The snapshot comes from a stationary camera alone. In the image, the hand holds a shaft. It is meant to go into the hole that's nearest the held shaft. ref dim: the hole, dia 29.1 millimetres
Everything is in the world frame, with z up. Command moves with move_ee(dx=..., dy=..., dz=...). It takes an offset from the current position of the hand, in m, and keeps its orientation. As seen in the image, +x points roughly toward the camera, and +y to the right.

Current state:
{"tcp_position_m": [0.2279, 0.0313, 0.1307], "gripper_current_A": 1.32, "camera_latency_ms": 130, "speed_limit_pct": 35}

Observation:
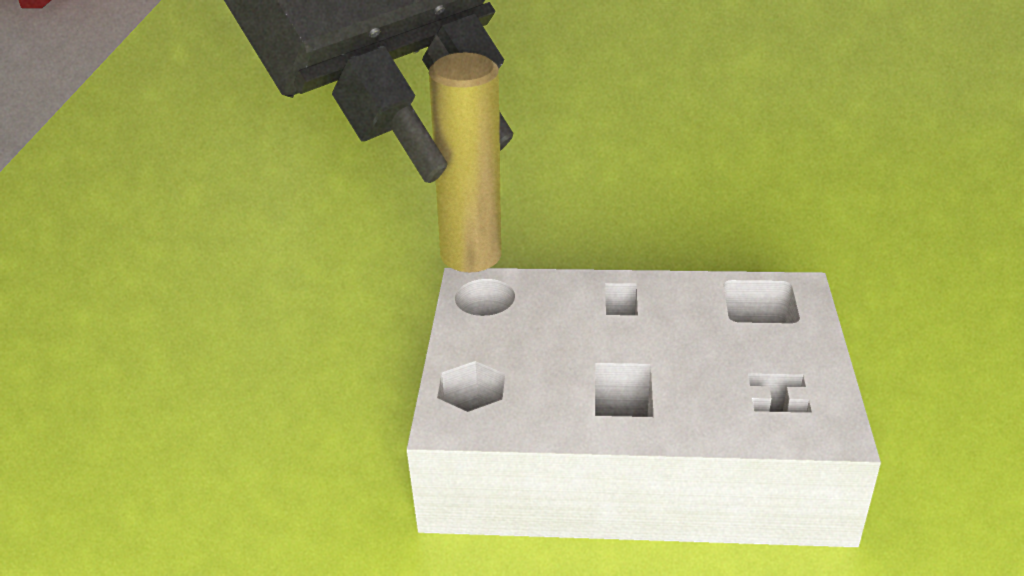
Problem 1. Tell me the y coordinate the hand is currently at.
0.0313 m
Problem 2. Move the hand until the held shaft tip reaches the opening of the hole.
move_ee(dx=-0.0025, dy=0.0050, dz=-0.0257)
